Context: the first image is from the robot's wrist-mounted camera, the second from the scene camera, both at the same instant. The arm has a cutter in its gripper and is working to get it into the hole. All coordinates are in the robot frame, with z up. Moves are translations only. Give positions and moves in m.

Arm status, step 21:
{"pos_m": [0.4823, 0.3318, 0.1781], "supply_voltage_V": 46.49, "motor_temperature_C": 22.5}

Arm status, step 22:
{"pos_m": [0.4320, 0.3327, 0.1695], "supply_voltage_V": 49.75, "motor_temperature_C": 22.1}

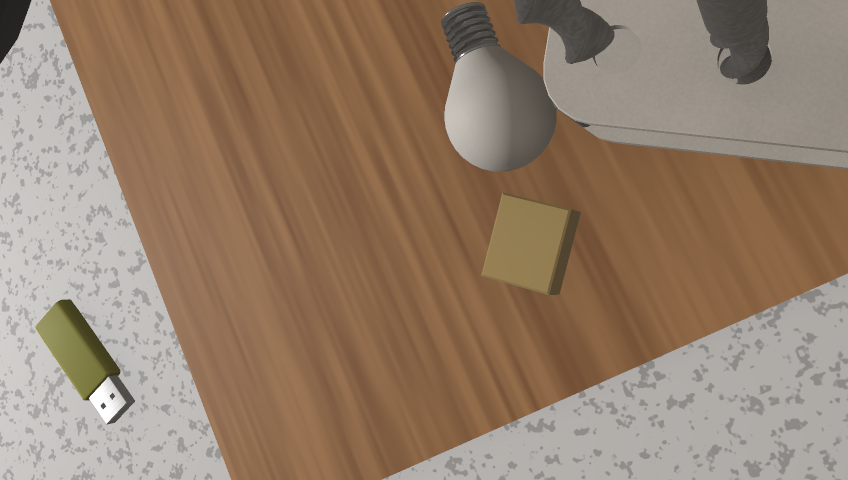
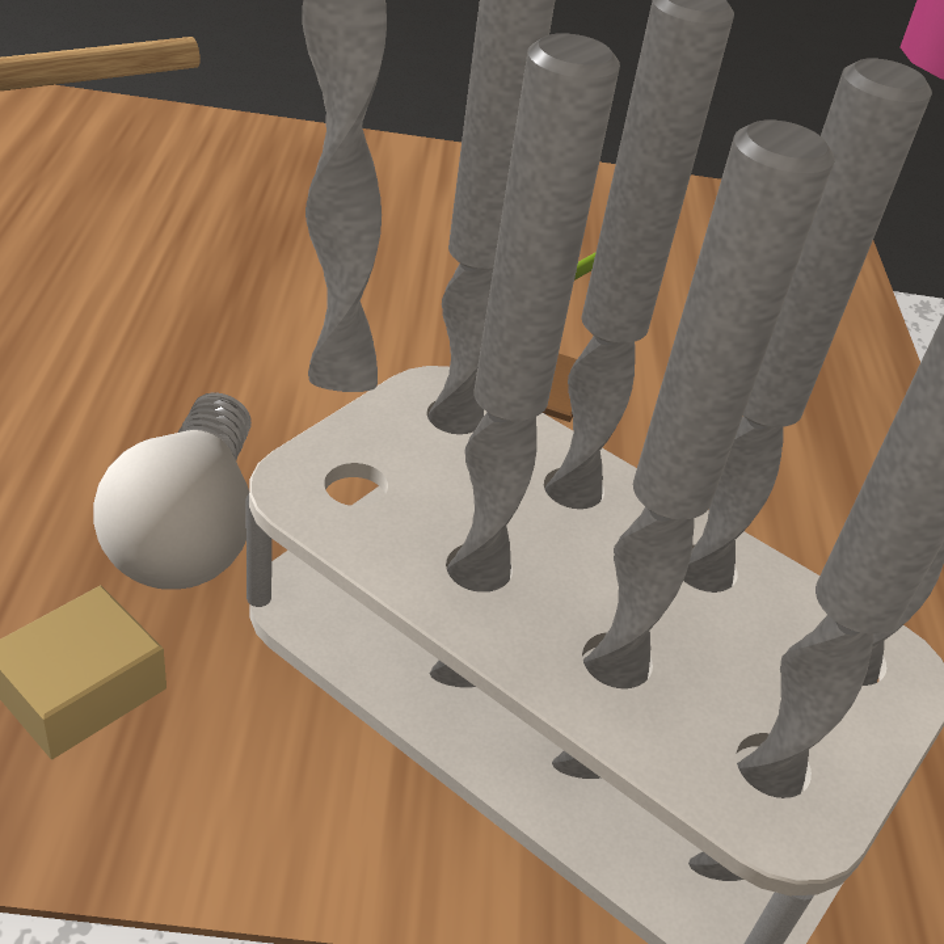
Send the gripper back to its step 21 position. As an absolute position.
[0.4823, 0.3318, 0.1781]

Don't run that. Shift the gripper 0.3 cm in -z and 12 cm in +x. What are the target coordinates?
[0.5520, 0.3327, 0.1665]
